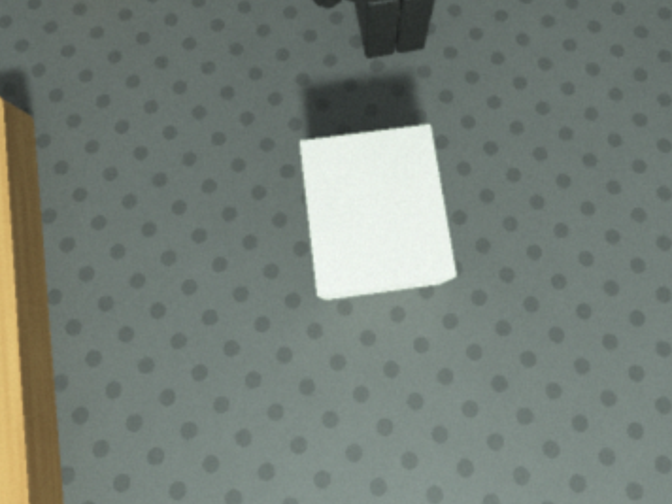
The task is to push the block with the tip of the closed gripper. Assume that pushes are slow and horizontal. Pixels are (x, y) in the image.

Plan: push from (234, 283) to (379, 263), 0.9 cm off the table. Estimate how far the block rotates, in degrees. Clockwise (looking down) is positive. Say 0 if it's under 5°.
-30
